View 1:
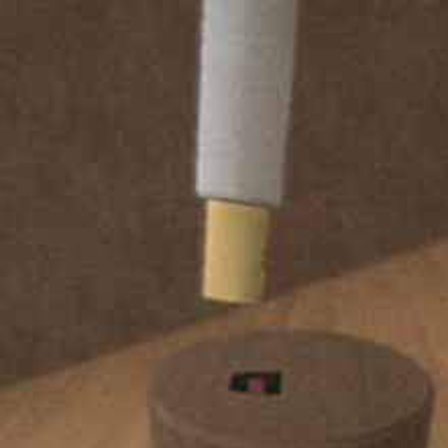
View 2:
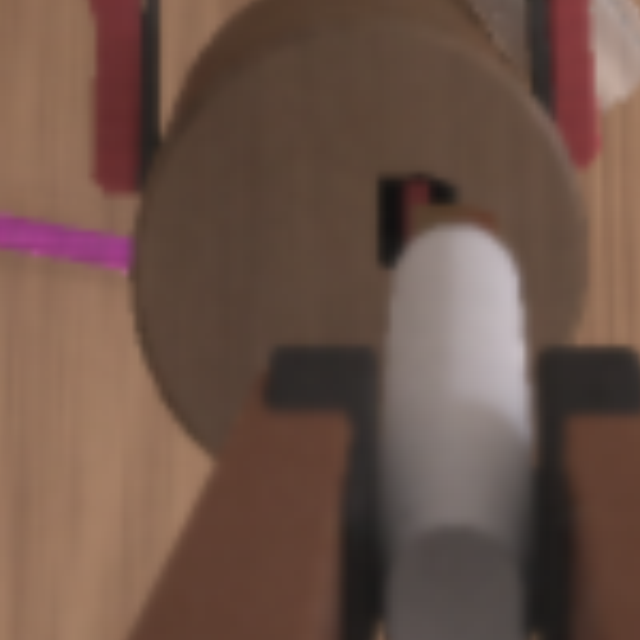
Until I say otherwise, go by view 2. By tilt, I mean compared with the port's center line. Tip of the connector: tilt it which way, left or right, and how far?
6° to the left

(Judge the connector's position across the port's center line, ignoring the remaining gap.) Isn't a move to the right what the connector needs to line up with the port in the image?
No

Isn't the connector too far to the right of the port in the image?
Yes

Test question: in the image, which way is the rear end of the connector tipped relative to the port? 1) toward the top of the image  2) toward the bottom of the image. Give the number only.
2

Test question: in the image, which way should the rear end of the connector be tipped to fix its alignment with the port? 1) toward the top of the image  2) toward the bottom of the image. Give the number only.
1
